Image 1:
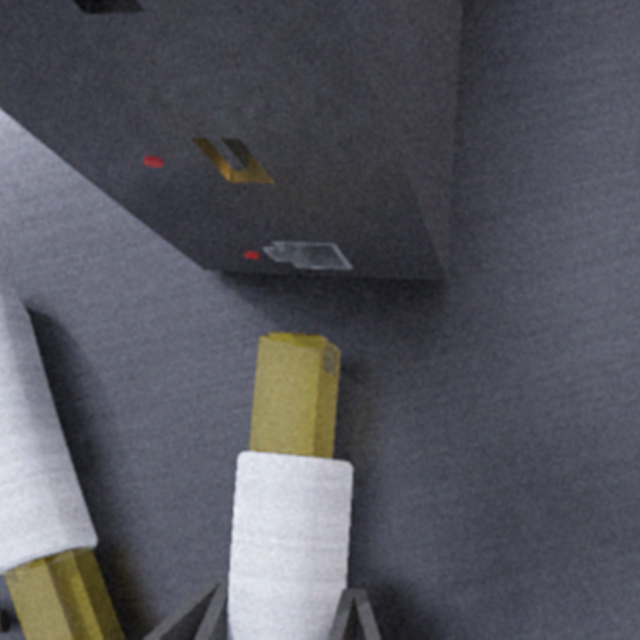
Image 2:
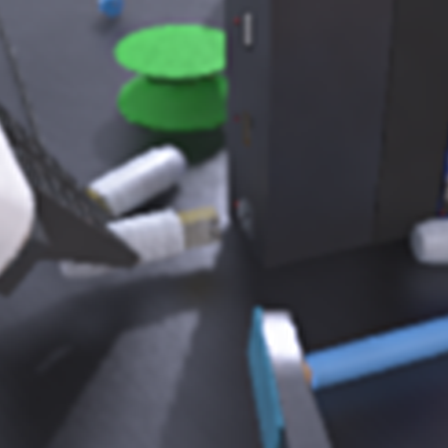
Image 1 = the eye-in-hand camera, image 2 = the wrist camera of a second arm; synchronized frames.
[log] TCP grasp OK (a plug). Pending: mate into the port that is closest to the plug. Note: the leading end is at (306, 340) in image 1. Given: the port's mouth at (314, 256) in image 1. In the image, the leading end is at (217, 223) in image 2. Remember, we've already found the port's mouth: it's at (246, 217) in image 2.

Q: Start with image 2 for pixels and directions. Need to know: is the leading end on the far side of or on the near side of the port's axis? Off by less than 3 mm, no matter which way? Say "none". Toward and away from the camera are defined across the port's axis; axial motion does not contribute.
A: none
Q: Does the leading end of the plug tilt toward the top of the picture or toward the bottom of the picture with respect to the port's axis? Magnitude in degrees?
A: Down, 0.4°
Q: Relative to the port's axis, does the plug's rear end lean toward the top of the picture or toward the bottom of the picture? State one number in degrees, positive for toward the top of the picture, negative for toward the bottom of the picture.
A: 0.4
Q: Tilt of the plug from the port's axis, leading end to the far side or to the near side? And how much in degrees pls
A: Near side, 0.5°
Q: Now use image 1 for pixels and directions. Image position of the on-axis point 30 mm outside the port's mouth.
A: (297, 488)
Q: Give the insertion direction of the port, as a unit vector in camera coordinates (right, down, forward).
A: [0.03, -0.94, 0.34]
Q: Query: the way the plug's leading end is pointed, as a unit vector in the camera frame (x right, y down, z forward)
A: [0.04, -0.94, 0.34]
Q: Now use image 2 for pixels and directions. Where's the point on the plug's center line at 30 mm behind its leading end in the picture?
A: (135, 242)
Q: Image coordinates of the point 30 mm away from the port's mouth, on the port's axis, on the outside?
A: (166, 235)
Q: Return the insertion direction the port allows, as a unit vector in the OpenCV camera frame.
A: [0.96, -0.25, 0.15]
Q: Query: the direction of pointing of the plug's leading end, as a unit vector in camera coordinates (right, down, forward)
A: [0.96, -0.25, 0.14]
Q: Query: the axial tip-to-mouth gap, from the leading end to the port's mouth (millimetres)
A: 11 mm
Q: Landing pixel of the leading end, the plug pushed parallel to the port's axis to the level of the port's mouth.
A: (246, 217)
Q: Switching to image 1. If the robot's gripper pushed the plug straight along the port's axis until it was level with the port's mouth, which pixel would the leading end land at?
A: (313, 256)
